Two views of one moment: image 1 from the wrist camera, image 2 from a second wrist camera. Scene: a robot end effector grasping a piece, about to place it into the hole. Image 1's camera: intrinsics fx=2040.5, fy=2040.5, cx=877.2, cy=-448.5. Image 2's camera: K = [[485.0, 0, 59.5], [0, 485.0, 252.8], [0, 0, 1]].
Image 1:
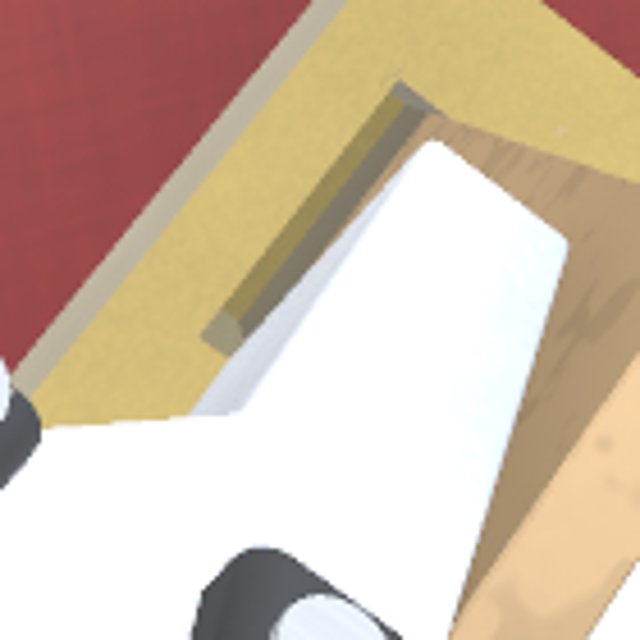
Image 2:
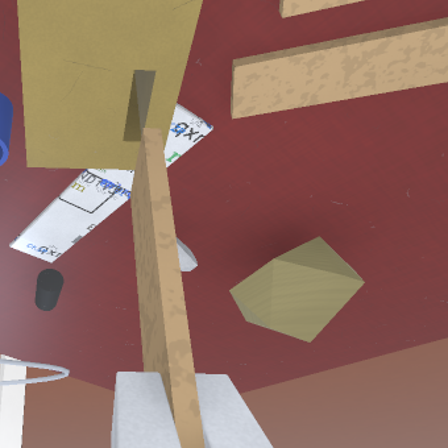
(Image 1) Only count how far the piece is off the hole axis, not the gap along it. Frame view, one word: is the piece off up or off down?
down

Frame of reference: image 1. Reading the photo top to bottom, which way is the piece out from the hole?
Toward the bottom
